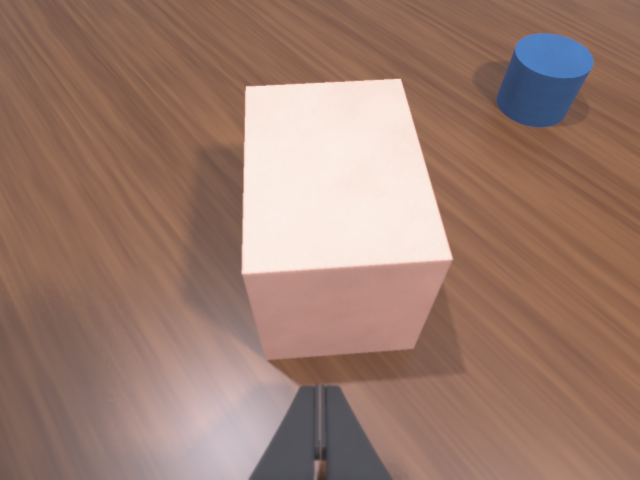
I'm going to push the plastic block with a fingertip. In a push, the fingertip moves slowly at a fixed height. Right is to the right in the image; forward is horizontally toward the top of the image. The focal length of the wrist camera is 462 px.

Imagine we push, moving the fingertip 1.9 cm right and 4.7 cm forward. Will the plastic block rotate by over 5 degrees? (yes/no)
yes

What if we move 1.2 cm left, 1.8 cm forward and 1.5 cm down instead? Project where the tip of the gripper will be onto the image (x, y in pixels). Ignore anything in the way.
(283, 348)
